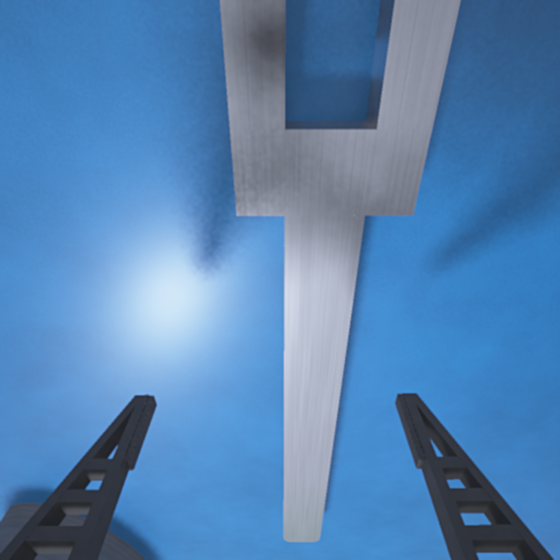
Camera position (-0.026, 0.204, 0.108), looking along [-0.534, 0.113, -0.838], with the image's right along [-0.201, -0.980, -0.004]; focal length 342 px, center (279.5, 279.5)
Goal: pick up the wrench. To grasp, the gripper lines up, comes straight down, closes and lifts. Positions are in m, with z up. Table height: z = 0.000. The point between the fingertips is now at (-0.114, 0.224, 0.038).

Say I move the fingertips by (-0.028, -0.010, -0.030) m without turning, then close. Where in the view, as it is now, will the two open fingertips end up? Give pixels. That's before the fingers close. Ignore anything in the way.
(223, 380) and (400, 378)

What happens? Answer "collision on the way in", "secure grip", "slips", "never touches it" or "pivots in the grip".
secure grip
